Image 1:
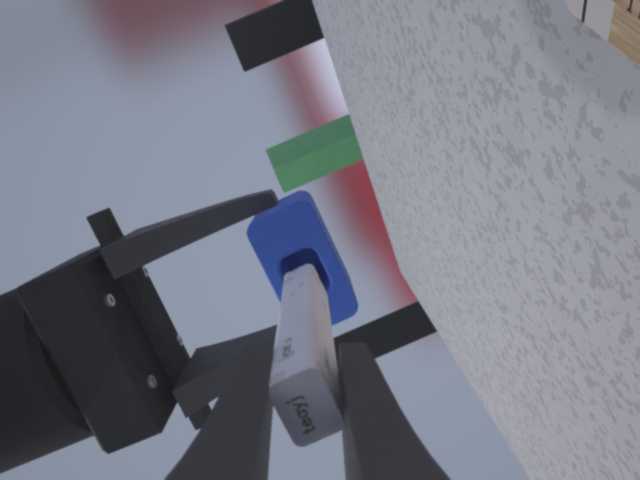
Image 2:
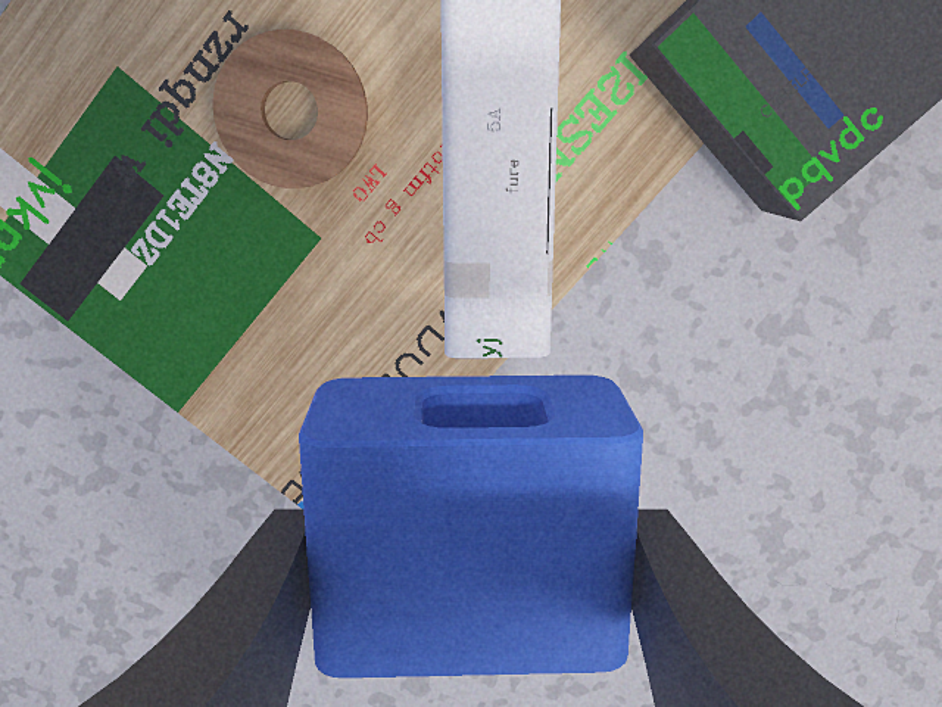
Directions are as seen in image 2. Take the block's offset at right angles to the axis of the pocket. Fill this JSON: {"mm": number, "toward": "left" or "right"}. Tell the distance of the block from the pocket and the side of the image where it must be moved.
{"mm": 1.7, "toward": "left"}

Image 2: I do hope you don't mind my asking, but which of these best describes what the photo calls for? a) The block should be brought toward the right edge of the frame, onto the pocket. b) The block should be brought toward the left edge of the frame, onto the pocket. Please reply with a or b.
b

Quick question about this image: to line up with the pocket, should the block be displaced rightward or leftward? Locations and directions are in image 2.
It should be displaced leftward.
